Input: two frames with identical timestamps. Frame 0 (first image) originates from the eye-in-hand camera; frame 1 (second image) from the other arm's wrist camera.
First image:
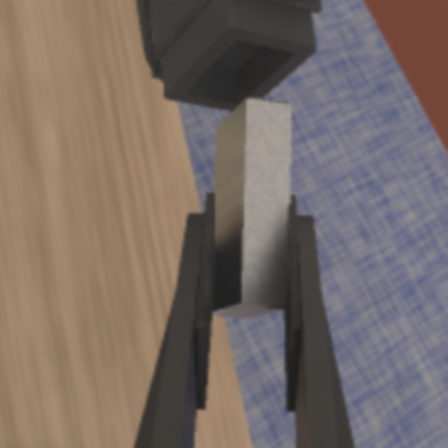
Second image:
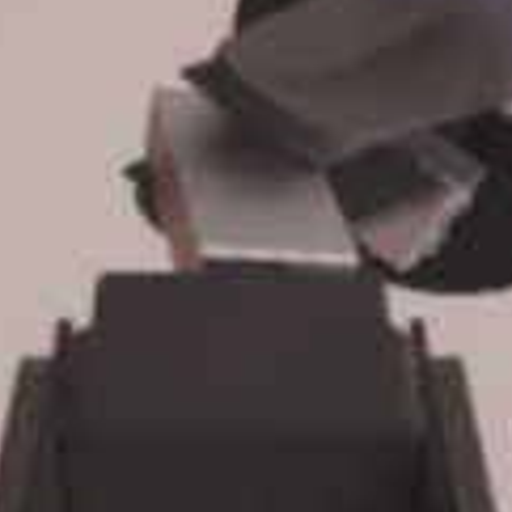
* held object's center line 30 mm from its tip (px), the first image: (248, 275)
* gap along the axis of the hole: 10.1 mm

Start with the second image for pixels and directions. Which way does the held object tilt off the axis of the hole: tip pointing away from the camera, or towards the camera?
towards

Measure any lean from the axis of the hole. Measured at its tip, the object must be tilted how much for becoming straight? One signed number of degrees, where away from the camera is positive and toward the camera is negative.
+2°
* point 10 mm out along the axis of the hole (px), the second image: (240, 288)
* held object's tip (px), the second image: (273, 288)

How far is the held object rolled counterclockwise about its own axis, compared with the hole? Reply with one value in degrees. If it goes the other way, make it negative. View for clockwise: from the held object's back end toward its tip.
11

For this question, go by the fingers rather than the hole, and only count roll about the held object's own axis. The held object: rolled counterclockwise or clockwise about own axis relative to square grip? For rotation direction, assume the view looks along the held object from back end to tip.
clockwise
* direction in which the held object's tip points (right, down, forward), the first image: [0.02, -0.96, 0.27]

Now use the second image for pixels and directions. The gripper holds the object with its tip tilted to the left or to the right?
The tip is tilted to the right.

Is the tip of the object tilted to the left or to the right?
The tip is tilted to the right.
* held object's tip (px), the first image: (252, 113)
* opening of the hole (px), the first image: (238, 74)
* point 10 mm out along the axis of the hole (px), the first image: (243, 120)
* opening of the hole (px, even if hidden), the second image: (240, 349)
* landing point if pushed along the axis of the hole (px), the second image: (274, 349)
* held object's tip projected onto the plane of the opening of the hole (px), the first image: (247, 66)

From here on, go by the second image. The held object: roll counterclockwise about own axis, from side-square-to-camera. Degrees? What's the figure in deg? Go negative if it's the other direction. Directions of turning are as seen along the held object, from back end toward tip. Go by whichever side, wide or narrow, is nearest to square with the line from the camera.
27
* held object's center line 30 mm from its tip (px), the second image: (224, 146)
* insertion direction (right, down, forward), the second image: [0.00, 0.61, -0.79]
